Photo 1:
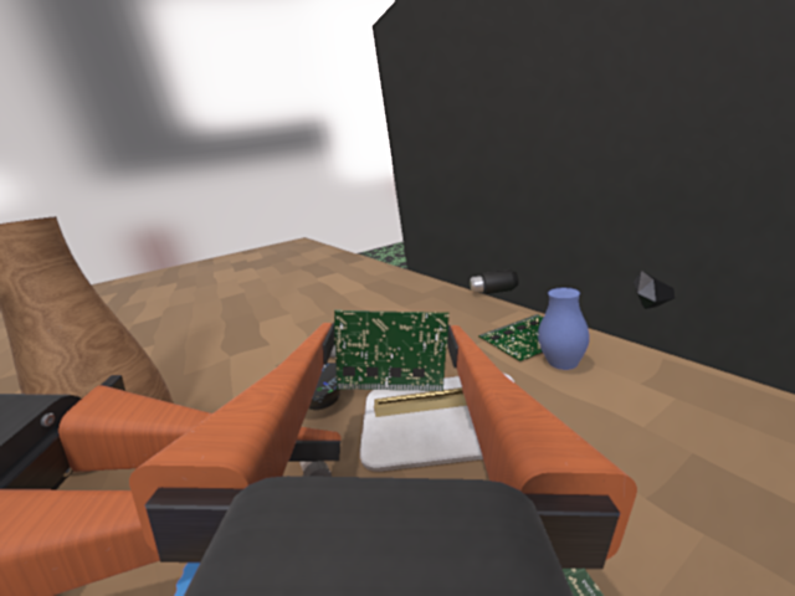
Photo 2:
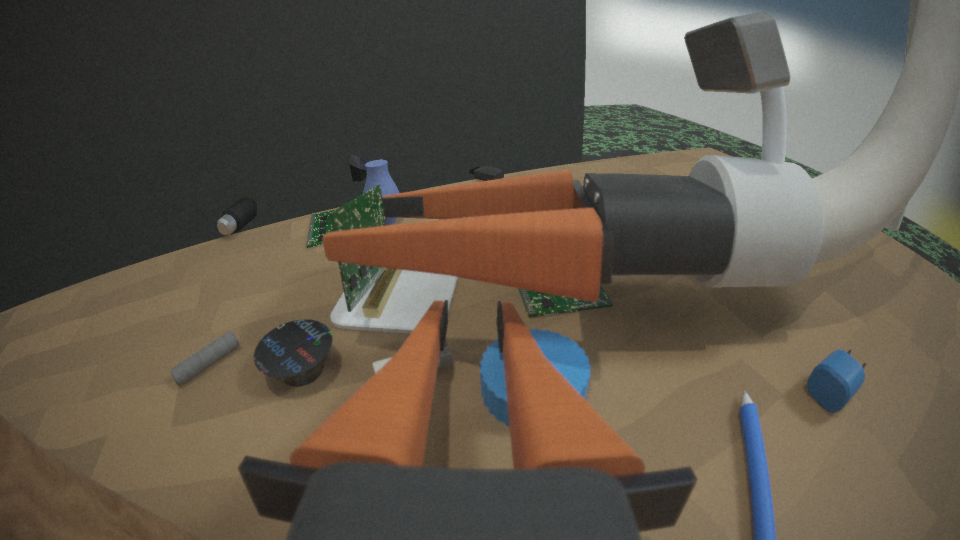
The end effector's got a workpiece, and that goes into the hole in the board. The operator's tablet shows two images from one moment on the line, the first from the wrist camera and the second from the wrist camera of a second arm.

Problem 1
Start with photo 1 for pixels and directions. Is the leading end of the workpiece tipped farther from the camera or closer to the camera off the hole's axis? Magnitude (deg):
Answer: Closer, 1°

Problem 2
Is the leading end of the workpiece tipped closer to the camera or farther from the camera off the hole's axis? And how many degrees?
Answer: Closer, 1°

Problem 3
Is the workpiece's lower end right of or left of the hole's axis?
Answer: Left

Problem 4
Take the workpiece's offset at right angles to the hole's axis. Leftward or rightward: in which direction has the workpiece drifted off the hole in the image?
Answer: Leftward

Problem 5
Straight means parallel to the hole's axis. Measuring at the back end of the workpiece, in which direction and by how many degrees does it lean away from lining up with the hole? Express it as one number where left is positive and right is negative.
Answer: -10°

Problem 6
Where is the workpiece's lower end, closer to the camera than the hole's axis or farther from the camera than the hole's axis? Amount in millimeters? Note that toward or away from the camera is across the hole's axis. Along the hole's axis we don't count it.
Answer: Farther, 2 mm

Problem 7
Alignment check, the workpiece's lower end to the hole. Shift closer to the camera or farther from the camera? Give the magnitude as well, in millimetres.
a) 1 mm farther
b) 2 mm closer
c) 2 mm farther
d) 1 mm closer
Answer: b
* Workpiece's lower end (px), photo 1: [390, 389]
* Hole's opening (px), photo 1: [432, 395]
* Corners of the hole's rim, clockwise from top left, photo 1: [378, 400], [486, 386], [488, 390], [378, 404]
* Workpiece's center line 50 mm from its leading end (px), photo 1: [391, 314]
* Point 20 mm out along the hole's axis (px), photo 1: [428, 368]
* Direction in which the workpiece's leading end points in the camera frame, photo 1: [-0.02, 0.95, 0.31]
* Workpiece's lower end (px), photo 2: [371, 285]
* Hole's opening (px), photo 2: [387, 272]
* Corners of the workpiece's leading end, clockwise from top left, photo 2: [387, 264], [389, 264], [351, 311], [348, 311]
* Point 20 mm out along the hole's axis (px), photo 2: [382, 244]
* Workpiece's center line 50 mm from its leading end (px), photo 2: [358, 199]
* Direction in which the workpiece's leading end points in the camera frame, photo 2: [0.05, 0.92, 0.38]
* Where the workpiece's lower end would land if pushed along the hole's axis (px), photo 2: [374, 296]
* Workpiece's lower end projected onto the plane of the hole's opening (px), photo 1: [392, 400]

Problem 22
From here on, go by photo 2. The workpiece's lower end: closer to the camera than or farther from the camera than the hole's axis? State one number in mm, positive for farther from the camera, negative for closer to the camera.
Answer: -23

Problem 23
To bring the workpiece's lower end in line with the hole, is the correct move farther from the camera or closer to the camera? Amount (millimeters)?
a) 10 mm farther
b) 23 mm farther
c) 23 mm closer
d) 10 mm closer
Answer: b
